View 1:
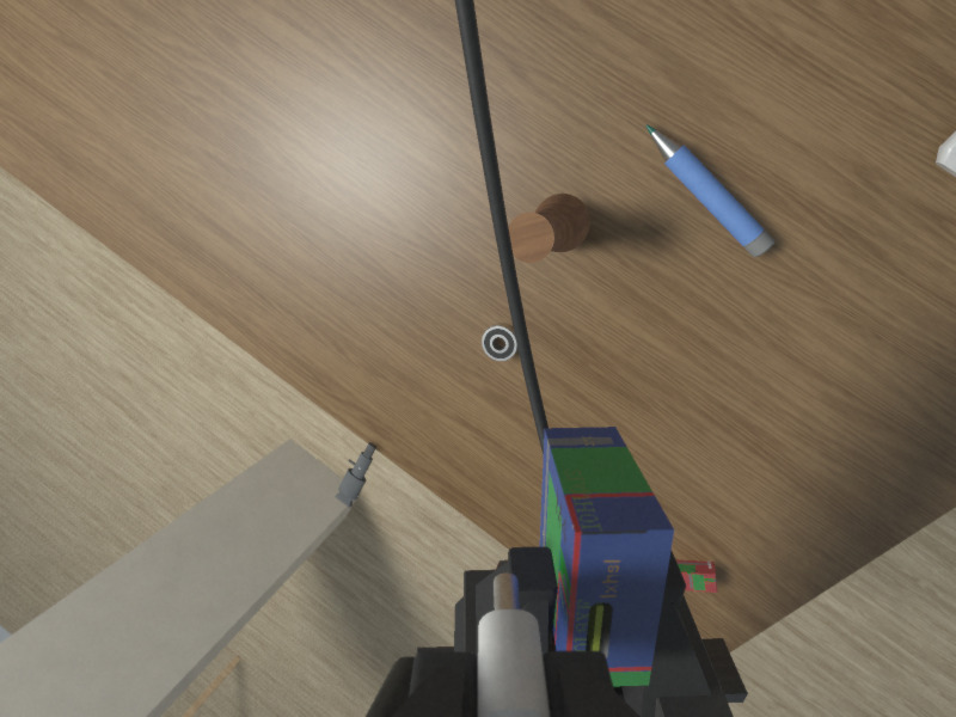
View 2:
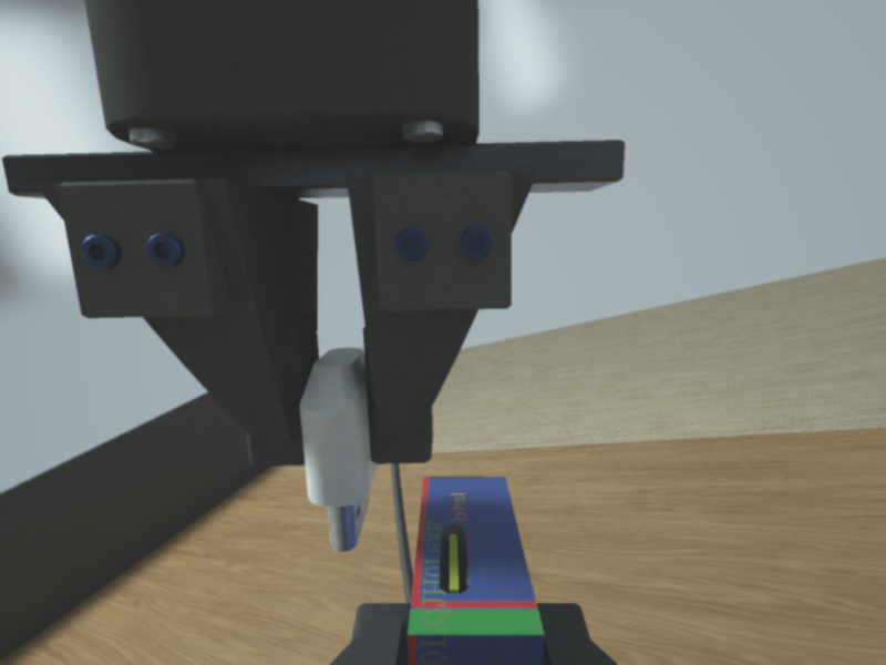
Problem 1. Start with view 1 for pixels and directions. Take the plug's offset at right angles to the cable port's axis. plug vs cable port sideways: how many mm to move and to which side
18 mm, right

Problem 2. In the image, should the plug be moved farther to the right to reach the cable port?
Yes

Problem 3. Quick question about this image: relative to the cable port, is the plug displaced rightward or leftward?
It's displaced leftward.

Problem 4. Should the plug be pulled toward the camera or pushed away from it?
pushed

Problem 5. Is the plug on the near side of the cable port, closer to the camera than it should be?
Yes
